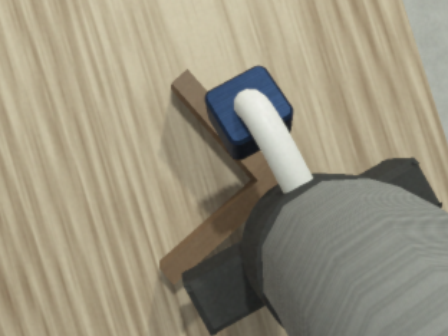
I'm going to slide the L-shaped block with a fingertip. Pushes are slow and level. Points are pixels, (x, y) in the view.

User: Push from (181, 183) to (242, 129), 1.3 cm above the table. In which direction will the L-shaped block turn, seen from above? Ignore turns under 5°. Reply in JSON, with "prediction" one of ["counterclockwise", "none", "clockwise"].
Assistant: {"prediction": "clockwise"}
